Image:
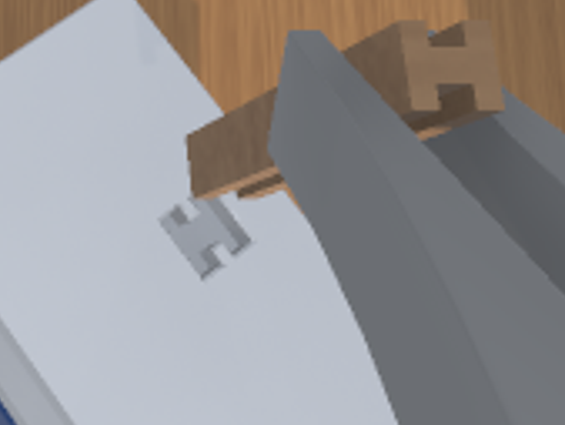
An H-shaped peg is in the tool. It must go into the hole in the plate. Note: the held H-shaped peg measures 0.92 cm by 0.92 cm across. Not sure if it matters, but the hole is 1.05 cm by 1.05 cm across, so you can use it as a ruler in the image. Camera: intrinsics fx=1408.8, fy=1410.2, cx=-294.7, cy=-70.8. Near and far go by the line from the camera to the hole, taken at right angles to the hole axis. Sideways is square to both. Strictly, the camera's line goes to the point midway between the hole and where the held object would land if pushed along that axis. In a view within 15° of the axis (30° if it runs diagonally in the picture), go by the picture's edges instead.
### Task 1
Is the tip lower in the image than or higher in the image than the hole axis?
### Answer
higher

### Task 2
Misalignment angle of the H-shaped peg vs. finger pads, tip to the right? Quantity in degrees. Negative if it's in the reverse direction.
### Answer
0

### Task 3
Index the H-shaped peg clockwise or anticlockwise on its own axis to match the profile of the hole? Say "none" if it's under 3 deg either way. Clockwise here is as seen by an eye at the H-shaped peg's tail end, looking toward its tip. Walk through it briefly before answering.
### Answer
Across its tip, its midline runs from [216, 135] to [224, 199]
Matched to the hole, that would run from [200, 141] to [241, 194]
So it's rolled about 33° clockwise
Final answer: anticlockwise

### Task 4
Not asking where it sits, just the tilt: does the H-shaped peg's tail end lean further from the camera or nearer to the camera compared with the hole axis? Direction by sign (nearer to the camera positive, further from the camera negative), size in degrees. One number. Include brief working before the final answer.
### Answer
If it were straight, the H-shaped peg would be seen about 28° from end-on
It's seen about 22° from end-on
Its tail end leans 28 - 22 = 6° nearer to the camera, so its tip points further from the camera
Final answer: +6

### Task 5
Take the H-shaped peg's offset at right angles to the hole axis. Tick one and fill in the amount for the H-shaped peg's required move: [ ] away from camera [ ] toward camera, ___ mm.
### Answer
Away from camera, 2.6 mm

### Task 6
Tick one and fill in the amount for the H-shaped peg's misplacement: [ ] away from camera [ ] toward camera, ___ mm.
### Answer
Toward camera, 2.6 mm

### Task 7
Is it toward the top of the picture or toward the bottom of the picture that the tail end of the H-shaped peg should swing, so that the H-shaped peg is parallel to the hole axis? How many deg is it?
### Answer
up, 1 deg

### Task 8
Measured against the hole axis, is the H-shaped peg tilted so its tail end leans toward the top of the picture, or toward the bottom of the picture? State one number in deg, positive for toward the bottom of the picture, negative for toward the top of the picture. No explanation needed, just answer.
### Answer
+1
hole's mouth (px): [207, 230]
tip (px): [220, 167]
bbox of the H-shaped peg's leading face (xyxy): [186, 135, 255, 199]
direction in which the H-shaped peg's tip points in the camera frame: [0.00, 0.31, 0.95]
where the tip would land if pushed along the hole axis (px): [169, 192]
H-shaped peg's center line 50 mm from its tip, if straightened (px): [413, 71]
